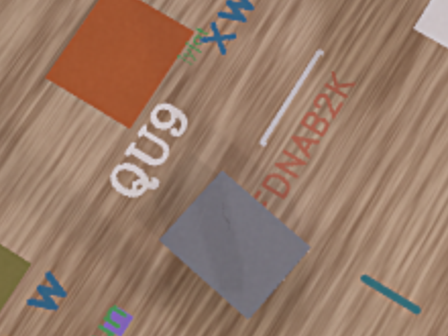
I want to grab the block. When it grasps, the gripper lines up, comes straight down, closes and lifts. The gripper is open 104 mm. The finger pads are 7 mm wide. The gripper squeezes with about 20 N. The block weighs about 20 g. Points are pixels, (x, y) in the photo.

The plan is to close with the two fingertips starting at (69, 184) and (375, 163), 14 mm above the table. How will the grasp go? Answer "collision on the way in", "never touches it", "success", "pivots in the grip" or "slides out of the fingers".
slides out of the fingers
